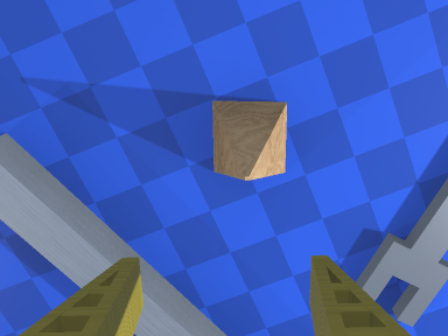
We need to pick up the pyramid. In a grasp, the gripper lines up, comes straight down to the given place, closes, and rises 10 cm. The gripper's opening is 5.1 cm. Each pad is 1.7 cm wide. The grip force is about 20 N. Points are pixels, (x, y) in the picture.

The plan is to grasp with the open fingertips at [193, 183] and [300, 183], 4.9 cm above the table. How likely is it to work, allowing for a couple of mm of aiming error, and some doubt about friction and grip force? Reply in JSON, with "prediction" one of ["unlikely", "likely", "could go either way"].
{"prediction": "likely"}
